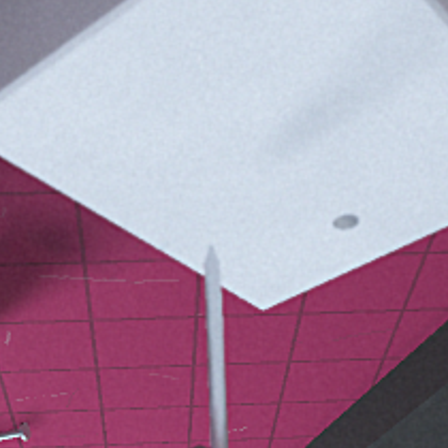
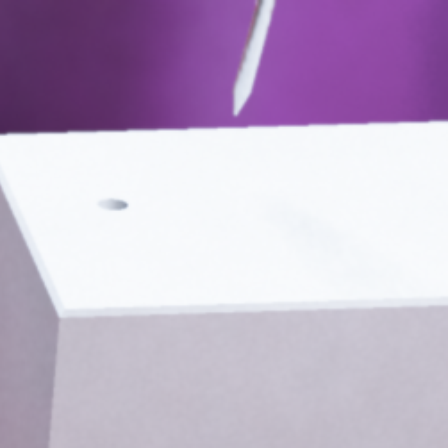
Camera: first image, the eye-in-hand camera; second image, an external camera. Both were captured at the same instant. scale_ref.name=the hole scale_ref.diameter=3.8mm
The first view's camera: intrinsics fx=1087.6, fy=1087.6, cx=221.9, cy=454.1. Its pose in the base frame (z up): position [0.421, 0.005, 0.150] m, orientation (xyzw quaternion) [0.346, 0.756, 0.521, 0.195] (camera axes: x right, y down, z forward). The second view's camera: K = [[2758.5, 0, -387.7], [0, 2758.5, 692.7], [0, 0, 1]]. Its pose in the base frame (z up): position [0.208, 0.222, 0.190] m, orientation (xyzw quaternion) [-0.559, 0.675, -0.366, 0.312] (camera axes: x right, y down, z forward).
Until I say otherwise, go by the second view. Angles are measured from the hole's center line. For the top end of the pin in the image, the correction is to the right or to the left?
left

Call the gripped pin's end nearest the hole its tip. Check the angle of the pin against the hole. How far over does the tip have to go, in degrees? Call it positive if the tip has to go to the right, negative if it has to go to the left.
+8°

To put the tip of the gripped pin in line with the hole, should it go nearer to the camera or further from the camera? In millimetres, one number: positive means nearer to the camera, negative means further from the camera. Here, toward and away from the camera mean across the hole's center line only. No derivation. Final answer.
15.2

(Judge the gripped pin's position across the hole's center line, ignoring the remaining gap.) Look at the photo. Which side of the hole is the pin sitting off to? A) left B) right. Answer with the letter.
B

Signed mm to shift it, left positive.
13.2 mm
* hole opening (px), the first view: (346, 222)
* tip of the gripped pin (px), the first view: (211, 245)
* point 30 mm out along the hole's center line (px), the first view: (371, 416)
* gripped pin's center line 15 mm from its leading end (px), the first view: (215, 336)
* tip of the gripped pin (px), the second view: (235, 114)
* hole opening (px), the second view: (112, 204)
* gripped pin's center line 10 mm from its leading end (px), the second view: (256, 36)
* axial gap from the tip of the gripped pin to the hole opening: 6.3 mm
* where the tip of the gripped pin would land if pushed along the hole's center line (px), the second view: (229, 164)
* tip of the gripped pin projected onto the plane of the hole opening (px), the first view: (208, 205)
